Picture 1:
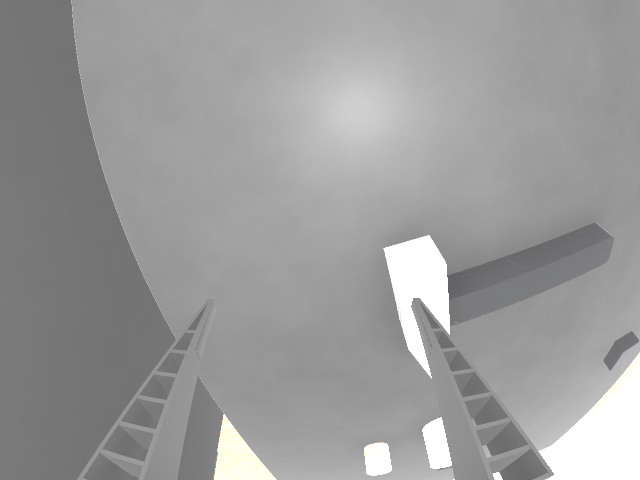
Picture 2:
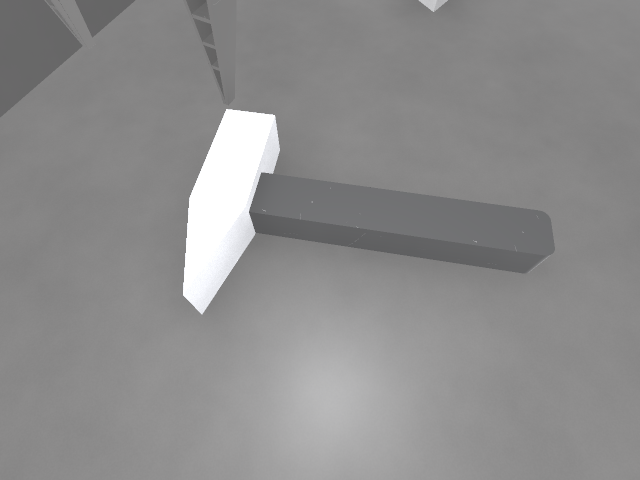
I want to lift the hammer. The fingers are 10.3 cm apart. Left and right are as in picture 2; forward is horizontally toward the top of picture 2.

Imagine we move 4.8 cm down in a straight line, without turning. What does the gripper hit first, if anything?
The hammer
